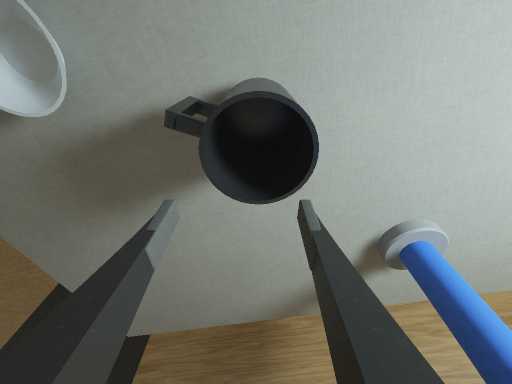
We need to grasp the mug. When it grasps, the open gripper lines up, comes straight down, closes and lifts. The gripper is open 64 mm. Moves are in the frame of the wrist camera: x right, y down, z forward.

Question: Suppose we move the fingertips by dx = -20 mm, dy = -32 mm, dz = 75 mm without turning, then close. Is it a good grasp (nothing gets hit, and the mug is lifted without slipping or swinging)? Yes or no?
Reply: Yes

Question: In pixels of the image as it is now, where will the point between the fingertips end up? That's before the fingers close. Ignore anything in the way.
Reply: [223, 166]

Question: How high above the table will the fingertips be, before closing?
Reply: 59 mm

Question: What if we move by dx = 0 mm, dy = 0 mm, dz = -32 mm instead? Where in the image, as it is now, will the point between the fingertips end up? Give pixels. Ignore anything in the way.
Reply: [231, 215]

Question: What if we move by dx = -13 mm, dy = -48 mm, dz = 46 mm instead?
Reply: [225, 139]

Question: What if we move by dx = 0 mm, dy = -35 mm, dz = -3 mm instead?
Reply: [237, 141]

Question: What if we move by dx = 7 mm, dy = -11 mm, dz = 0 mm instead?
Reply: [250, 187]
